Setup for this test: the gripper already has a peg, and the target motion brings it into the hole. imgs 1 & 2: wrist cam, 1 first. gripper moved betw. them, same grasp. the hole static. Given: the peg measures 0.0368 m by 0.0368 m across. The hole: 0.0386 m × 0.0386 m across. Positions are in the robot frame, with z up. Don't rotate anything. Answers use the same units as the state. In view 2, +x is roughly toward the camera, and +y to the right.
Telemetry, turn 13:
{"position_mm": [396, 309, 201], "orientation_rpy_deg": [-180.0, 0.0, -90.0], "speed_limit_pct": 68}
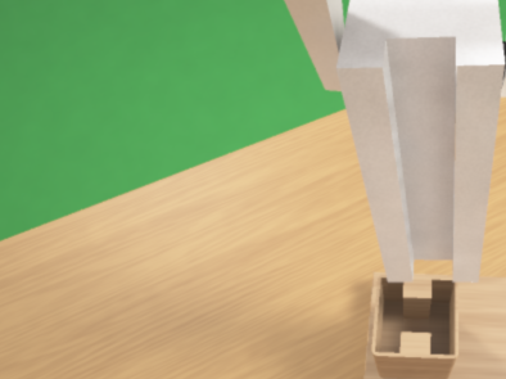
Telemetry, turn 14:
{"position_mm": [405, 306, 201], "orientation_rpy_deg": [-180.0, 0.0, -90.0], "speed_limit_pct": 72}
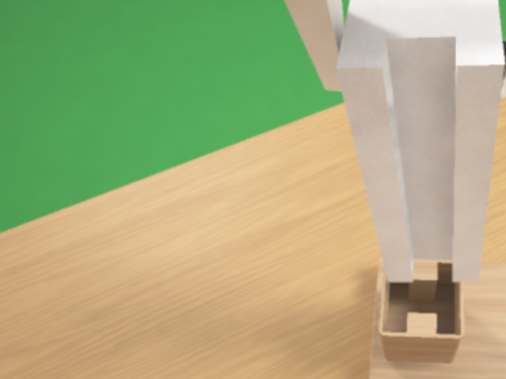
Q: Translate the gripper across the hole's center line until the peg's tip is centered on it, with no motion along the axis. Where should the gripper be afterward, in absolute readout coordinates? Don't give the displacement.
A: [412, 303, 201]
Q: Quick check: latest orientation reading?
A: [-180.0, 0.0, -90.0]
